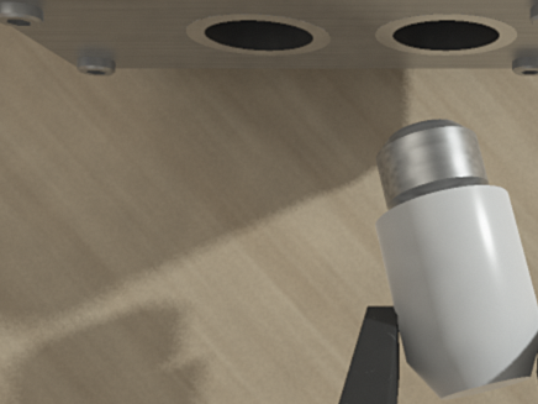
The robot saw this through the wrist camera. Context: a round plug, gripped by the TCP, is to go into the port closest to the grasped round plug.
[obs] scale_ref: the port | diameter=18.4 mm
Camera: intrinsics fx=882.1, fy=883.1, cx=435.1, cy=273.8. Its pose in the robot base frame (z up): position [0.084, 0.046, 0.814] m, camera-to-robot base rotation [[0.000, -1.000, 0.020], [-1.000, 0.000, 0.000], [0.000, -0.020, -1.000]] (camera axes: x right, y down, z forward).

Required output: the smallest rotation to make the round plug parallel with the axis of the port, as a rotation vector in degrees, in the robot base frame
[0, -11, -13]

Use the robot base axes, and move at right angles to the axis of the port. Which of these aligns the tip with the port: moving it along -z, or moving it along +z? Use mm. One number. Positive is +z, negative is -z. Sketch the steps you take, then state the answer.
Move right ≈ 4.0 mm, along [0.00, -1.00, 0.00]
Move to the far side ≈ -0.4 mm, along [0.00, 0.00, -1.00]
z: 4.0 × 0.0 + -0.4 × -1.0 = 0.4 mm
Answer: 0.4

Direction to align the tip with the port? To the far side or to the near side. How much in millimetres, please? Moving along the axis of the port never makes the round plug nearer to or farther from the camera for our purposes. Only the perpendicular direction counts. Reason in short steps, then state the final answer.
Tip at [422, 134], port at [446, 36]
Gap along the axis ≈ 16.9 mm
Pushed straight in, it lands at [422, 36]
Its miss has a component of 0.6 px to the far side
Scale that way ≈ 1.68 px/mm
Offset = 0.6 / 1.68 = 0.4 mm
Answer: 0.4 mm to the near side

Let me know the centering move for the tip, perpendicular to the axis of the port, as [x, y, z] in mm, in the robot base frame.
[0.0, -4.0, 0.4]

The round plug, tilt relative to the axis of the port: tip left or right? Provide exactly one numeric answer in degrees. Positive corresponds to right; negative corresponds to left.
-13

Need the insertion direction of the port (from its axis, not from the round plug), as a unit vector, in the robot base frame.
[1.00, 0.00, 0.00]

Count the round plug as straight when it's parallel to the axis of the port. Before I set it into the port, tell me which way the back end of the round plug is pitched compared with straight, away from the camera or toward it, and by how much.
Toward the camera by 11°

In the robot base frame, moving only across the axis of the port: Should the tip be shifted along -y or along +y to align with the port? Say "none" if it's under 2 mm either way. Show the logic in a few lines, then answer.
Move right ≈ 4.0 mm, along [0.00, -1.00, 0.00]
Move to the far side ≈ -0.4 mm, along [0.00, 0.00, -1.00]
y: 4.0 × -1.0 + -0.4 × 0.0 = -4.0 mm
Answer: -y

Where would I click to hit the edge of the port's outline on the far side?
[445, 50]

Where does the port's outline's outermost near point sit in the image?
[446, 19]

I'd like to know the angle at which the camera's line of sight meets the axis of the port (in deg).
74

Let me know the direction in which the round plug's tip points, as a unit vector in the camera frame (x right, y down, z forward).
[-0.23, -0.95, 0.21]

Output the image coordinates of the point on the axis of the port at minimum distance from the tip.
[446, 134]
